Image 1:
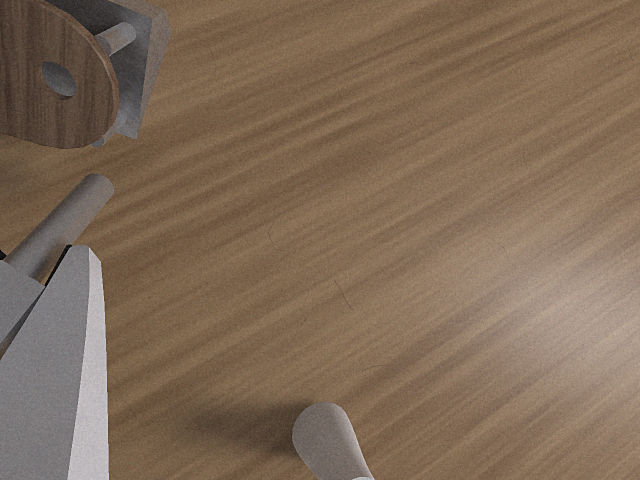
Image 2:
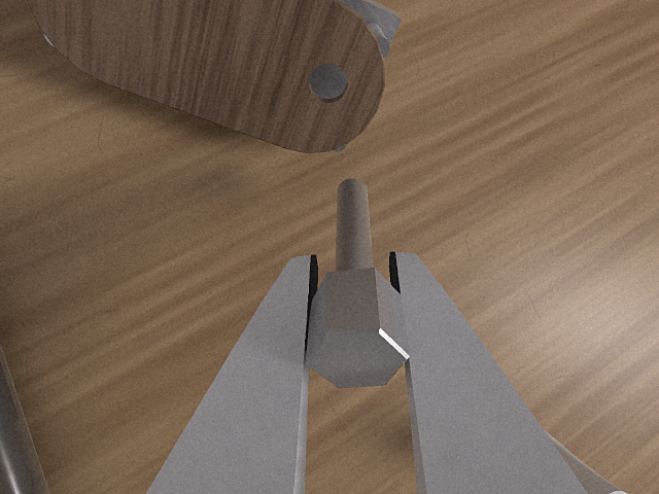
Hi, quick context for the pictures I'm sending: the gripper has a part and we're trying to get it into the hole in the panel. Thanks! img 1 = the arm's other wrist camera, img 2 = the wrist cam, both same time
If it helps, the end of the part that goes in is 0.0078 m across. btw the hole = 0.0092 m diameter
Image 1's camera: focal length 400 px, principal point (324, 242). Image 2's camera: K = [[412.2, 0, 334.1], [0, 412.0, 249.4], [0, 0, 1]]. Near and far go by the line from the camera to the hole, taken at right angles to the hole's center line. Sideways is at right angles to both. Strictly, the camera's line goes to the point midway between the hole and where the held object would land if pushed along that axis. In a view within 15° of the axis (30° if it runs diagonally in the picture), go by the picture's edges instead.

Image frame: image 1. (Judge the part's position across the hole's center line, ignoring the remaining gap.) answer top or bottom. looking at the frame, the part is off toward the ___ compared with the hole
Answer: bottom
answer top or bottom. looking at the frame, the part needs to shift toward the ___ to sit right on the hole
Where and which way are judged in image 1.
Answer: top
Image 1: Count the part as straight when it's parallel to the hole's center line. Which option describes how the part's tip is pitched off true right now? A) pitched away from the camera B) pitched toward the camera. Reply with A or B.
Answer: B
